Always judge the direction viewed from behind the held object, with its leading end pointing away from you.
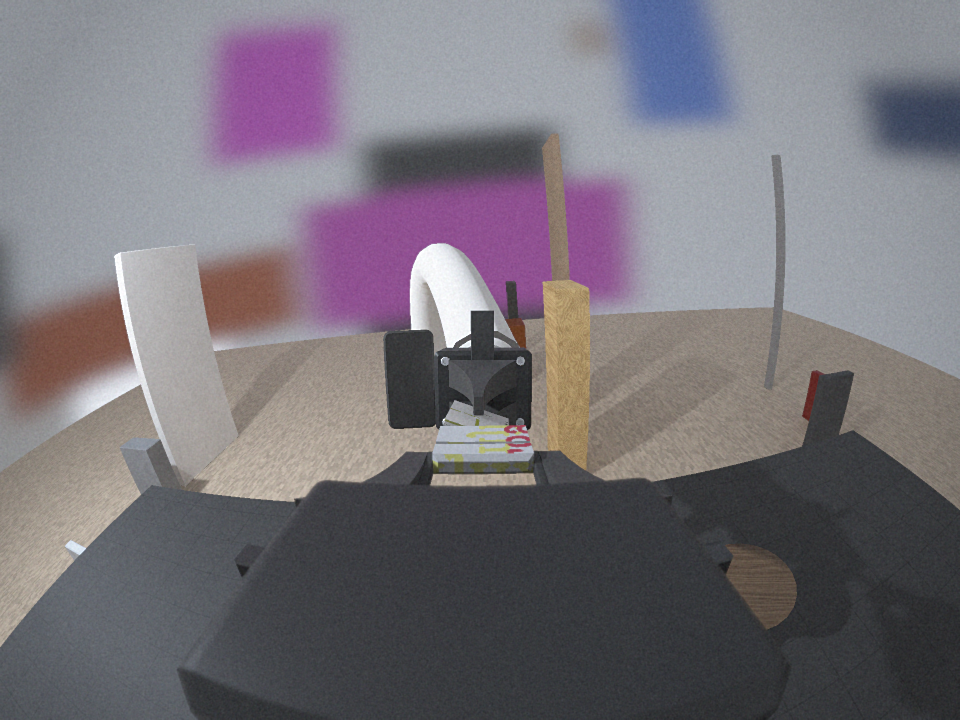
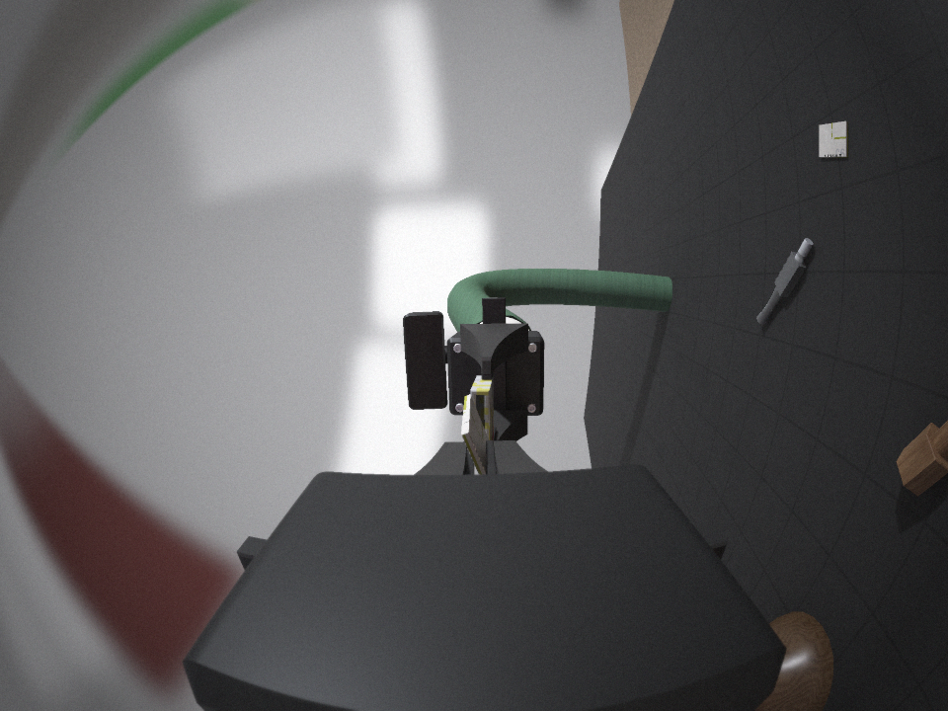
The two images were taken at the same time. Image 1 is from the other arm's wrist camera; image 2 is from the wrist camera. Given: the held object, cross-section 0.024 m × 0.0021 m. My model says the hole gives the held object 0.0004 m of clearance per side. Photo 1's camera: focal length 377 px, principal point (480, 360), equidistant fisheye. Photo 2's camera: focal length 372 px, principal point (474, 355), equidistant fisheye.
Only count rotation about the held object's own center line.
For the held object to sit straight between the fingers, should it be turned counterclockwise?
No
